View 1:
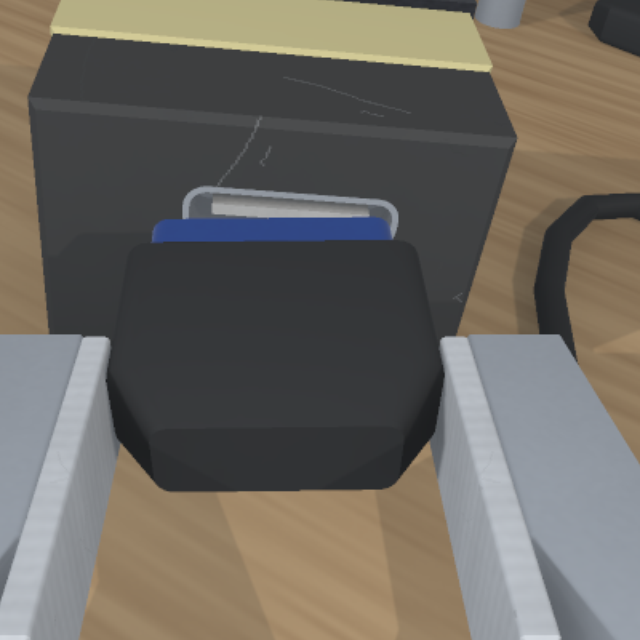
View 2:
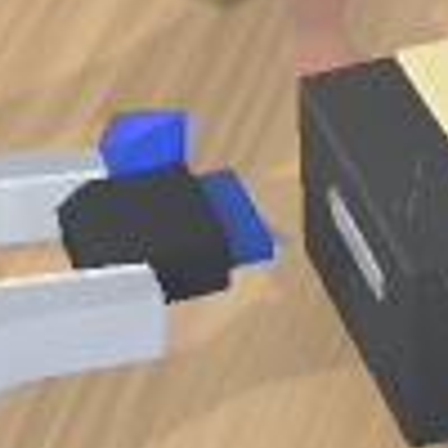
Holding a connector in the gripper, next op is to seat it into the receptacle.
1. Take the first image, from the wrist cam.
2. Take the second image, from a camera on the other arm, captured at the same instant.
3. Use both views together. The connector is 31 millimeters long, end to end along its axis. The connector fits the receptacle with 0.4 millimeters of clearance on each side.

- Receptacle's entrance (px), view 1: [290, 218]
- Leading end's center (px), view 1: [271, 236]
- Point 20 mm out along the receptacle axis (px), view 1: [296, 321]
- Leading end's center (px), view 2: [252, 211]
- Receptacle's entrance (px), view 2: [356, 242]
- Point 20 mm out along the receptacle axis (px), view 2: [242, 269]
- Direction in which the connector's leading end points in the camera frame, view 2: [0.96, -0.24, 0.16]
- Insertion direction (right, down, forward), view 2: [0.96, -0.24, 0.16]
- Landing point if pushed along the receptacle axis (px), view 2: [348, 189]
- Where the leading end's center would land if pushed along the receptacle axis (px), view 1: [270, 154]
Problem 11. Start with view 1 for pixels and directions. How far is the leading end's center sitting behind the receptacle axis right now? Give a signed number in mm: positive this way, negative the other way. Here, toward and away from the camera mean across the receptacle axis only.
-9.1
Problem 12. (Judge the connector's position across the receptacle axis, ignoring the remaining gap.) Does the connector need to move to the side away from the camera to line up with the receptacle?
Yes
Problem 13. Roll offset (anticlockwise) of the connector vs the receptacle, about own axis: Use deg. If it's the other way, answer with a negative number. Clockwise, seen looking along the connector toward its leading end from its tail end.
5.8
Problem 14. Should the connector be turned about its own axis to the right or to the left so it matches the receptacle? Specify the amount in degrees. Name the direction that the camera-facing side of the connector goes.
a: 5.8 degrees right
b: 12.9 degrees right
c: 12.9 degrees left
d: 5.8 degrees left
a
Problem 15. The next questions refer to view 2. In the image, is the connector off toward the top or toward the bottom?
Top
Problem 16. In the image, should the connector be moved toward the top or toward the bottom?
Bottom
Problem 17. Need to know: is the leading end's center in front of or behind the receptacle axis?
In front
